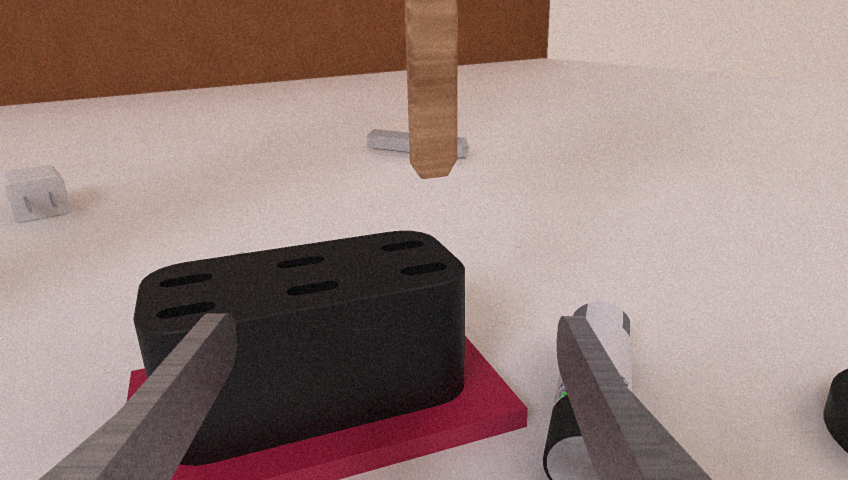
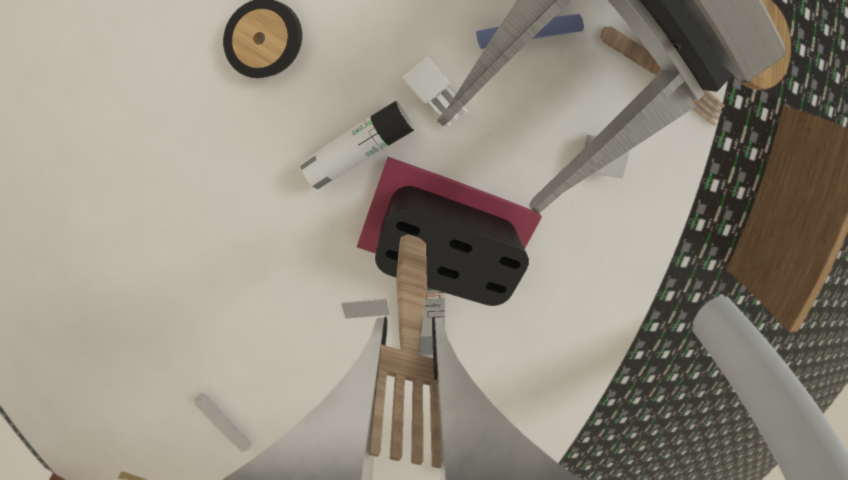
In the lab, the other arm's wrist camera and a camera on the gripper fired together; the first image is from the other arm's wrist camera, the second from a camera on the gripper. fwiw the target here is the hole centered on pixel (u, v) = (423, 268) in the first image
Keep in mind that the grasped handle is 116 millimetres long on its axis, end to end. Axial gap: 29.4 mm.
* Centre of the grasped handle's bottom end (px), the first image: (434, 176)
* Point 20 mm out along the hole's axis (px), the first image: (422, 201)
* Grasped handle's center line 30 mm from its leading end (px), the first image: (432, 51)
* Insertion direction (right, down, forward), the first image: [0.02, 0.93, 0.38]
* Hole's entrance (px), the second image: (408, 228)
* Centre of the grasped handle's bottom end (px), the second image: (413, 238)
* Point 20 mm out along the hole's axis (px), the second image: (407, 245)
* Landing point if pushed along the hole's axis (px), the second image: (414, 213)
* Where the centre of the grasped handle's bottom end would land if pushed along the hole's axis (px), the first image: (435, 281)

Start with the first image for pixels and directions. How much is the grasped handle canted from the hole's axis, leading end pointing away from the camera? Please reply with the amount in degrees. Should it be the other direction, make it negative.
0.0

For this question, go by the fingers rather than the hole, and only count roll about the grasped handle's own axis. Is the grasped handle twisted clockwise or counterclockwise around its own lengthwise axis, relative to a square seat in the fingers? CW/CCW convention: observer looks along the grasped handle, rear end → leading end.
Clockwise

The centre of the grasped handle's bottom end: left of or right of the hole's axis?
Right

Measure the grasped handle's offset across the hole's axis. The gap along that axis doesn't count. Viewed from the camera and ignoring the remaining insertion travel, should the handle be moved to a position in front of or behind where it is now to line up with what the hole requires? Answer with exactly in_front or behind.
behind

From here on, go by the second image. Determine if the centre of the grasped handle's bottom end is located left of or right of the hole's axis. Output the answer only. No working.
Right

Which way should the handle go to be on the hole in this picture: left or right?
left
